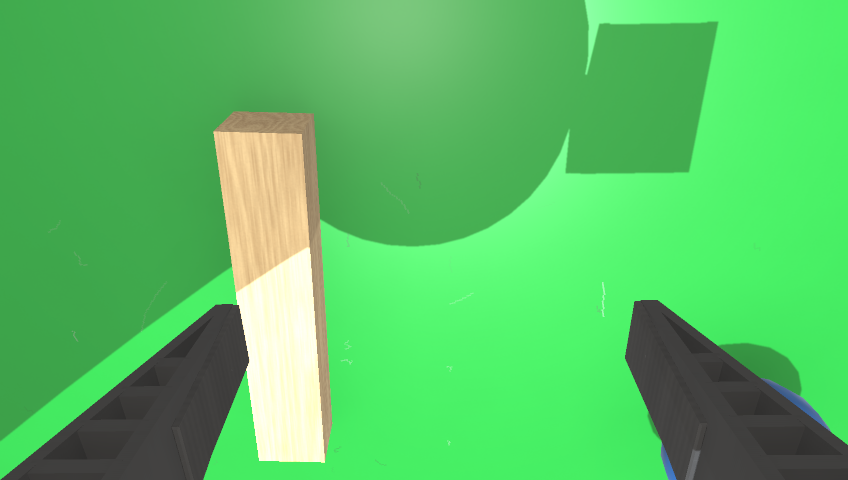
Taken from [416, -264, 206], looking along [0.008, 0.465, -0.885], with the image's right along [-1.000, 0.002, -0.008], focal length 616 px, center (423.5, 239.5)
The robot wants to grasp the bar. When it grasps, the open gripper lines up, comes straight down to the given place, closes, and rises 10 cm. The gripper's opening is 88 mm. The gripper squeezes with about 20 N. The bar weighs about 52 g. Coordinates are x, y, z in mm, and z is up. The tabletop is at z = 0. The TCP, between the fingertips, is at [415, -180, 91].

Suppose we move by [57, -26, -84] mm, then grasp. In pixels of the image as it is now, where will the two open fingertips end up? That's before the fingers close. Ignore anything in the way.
[130, 117] and [395, 113]

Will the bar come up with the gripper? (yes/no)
yes
